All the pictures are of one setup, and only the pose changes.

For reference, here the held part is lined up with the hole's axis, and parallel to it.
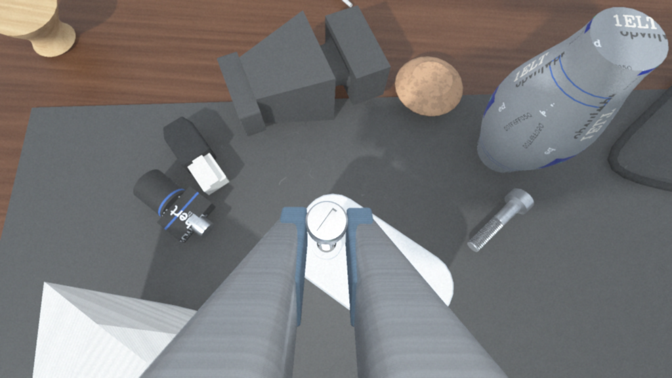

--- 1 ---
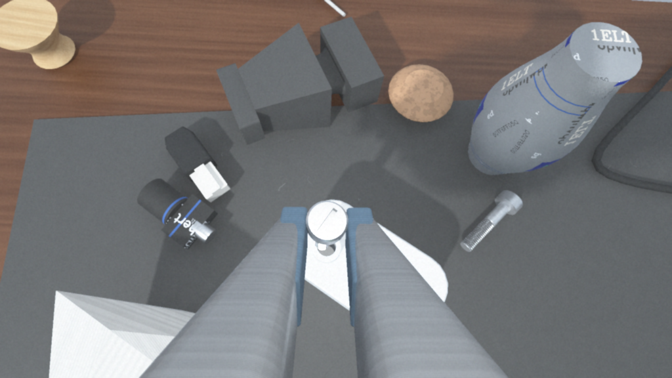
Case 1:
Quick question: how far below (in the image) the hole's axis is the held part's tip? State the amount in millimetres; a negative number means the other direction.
-0.5

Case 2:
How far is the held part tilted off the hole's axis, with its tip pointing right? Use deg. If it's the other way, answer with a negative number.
-2

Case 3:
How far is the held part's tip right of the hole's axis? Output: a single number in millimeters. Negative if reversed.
-1.7

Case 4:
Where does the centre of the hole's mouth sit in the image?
(326, 246)

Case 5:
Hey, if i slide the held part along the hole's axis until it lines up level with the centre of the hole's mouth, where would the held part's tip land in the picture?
(322, 245)

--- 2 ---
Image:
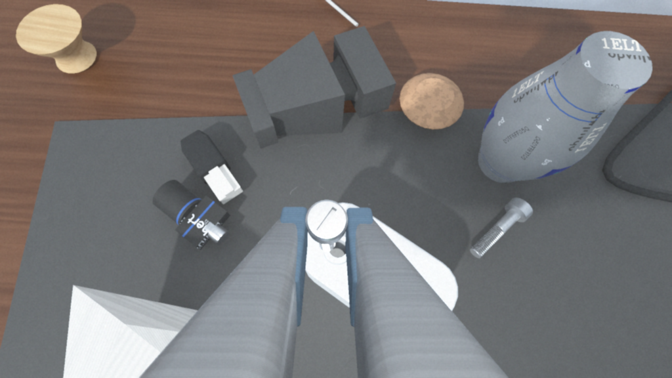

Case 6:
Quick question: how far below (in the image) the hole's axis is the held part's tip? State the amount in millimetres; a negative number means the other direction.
0.2

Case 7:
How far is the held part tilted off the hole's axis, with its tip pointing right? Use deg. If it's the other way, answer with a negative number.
0

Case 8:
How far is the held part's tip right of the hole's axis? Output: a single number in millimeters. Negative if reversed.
-4.3

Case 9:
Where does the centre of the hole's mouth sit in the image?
(338, 248)

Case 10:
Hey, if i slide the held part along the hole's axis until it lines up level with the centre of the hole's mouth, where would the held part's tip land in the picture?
(326, 248)
